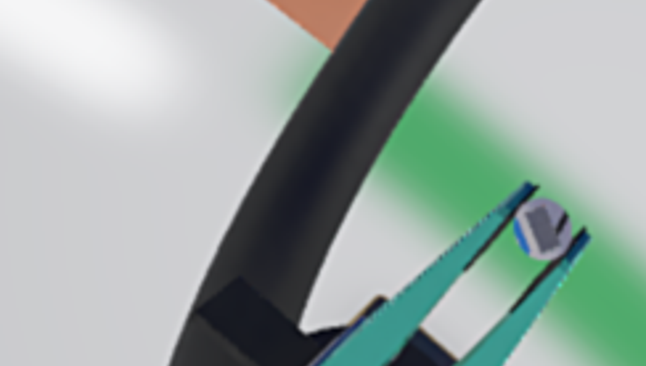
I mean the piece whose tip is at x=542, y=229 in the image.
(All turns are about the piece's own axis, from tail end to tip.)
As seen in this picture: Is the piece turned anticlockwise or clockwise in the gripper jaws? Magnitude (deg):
26.4 degrees clockwise

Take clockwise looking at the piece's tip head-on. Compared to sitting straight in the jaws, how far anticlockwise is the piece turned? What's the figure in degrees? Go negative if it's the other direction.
-26.4
